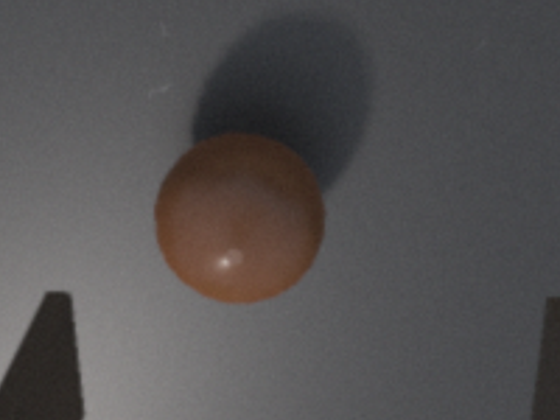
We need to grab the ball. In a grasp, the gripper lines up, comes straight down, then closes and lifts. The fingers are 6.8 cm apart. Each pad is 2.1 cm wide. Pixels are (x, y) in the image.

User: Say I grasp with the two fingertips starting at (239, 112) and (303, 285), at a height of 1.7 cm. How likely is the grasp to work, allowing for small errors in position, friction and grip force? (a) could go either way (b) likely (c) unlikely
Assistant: b
